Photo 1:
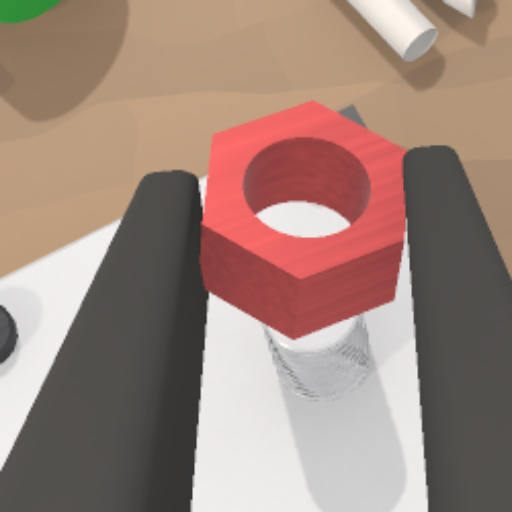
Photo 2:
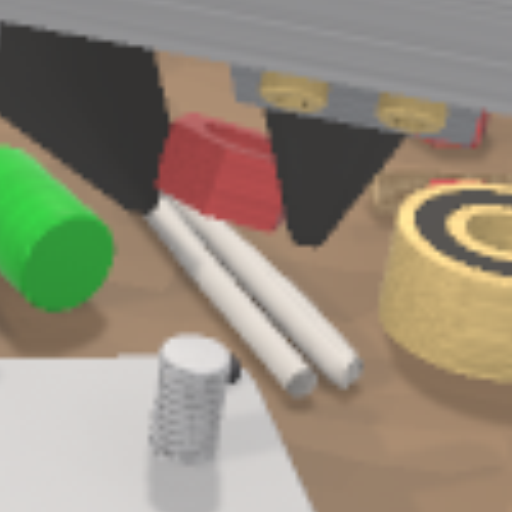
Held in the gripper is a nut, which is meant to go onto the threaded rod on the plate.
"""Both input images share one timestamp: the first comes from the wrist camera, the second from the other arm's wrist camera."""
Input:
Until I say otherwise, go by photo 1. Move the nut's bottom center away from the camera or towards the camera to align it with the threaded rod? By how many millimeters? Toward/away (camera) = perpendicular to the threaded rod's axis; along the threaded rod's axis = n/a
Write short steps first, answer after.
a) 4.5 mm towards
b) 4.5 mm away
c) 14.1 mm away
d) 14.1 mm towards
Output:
Photo 1: bottom at [299, 250], threaded rod at [310, 303]
Photo 2: bottom at [219, 204], threaded rod at [195, 352]
Let g be the gap along the axis, d the offset away from photo 1's camera, and s the offset to the right in photo 1
s ≈ 0.2 mm
In photo 1 it looks 4.5 mm out along the axis: 0.36 g + 0.93 d = 4.5
In photo 2 it looks 18.5 mm out along the axis: 0.86 g + 0.51 d + 0.02 s = 18.5
Solving: g = 24.2 mm, d = -4.5 mm
Final answer: b

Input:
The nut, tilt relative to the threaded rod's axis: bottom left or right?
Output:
Left

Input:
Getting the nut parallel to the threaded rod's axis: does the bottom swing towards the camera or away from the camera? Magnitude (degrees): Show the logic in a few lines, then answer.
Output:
Bottom at [299, 250]
10 mm back along its center line: [308, 174]
If it were straight, that would be at [288, 203]
The difference has a component of 25.6 px away from the camera
At about 11.49 px/mm, that's 25.6 / 11.49 = 2.2 mm
Its tail end leans asin(2.2 / 10) = 13° that way, so its bottom points towards the camera
Final answer: 13° away
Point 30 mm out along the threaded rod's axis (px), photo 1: [279, 176]
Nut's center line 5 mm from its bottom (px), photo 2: [233, 166]
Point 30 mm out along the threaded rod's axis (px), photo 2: [224, 145]
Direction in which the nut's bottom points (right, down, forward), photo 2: [-0.32, 0.85, 0.42]
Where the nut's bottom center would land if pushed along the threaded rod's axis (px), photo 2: [196, 369]
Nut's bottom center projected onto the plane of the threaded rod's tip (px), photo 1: [322, 345]

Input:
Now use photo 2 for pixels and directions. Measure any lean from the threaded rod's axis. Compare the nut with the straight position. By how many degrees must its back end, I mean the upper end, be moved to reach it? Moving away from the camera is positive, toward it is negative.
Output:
-14°

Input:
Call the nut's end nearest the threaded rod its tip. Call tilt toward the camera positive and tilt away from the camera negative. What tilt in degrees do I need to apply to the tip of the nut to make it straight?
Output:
-14°
